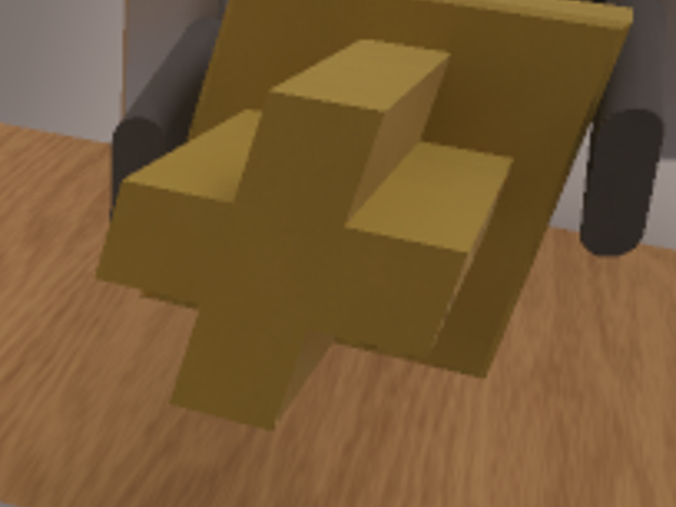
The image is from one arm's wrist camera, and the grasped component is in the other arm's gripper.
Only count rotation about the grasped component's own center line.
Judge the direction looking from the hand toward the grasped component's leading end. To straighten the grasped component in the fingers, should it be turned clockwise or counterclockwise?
Clockwise
